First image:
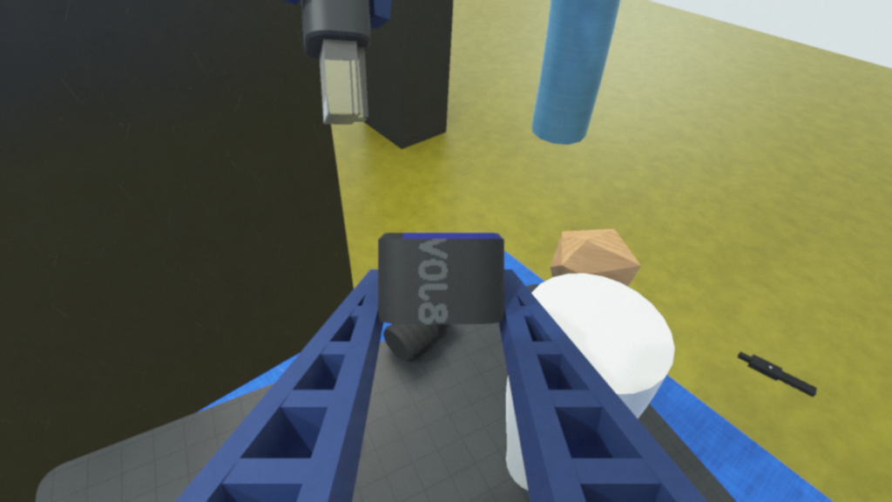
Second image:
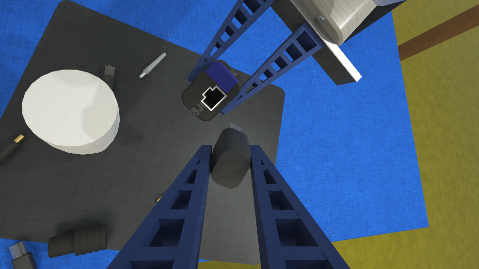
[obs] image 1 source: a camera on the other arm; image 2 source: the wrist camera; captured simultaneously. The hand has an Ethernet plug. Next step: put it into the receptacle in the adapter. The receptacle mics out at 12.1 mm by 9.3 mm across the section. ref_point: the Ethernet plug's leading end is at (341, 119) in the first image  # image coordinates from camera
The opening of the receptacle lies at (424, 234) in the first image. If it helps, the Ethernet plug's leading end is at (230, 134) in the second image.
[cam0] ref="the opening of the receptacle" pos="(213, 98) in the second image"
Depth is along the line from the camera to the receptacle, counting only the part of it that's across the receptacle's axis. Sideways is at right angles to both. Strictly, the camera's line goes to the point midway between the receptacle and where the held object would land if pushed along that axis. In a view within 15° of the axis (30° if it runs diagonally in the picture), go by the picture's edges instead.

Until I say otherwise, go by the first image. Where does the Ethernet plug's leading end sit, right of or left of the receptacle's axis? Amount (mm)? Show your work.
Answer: Tip at (341, 119), receptacle at (424, 234)
Gap along the axis ≈ 25.2 mm
Pushed straight in, it lands at (341, 234)
Its miss has a component of 82.7 px left
Scale that way ≈ 4.6 px/mm
Offset = 82.7 / 4.6 = 18.0 mm
Final answer: 18.0 mm left
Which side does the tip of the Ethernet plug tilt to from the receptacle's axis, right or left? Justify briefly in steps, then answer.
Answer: Tip at (341, 119)
20 mm back along its center line: (335, 24)
If it were straight, that would be at (341, 28)
The difference has a component of 4.9 px left
At about 4.72 px/mm, that's 4.9 / 4.72 = 1.0 mm
Its rear end leans asin(1.0 / 20) = 3° that way, so its tip points right
Final answer: right
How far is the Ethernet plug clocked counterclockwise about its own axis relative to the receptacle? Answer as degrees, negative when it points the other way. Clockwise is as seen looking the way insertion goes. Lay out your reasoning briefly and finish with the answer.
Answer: Across its tip, its midline runs from (320, 119) to (361, 120)
Matched to the receptacle, that would run from (321, 120) to (361, 118)
So it's rolled about 19° counterclockwise
Final answer: +19
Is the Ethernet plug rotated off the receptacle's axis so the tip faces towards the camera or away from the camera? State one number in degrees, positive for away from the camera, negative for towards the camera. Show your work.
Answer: Tip at (341, 119)
20 mm back along its center line: (335, 24)
If it were straight, that would be at (341, 28)
The difference has a component of 3.7 px towards the camera
At about 2.28 px/mm, that's 3.7 / 2.28 = 1.6 mm
Its rear end leans asin(1.6 / 20) = 5° that way, so its tip points away from the camera
Final answer: +5
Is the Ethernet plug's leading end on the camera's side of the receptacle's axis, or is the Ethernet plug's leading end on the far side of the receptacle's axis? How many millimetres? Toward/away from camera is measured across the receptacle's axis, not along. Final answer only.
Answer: 2.7 mm to the far side
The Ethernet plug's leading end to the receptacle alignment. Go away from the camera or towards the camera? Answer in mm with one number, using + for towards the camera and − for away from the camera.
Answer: +2.7
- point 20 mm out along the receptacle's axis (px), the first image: (424, 143)
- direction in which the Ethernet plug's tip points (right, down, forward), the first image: [0.04, 0.99, 0.09]
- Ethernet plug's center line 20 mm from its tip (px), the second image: (230, 149)
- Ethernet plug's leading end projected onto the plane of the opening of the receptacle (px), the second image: (234, 119)
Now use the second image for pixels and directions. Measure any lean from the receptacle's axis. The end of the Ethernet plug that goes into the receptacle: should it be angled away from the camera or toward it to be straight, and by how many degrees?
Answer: Toward the camera, 4°
